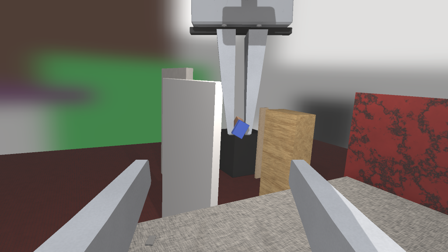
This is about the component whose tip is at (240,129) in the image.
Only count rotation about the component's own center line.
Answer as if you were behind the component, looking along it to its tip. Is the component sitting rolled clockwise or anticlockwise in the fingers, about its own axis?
Anticlockwise
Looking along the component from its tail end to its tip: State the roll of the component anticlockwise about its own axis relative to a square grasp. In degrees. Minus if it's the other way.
29
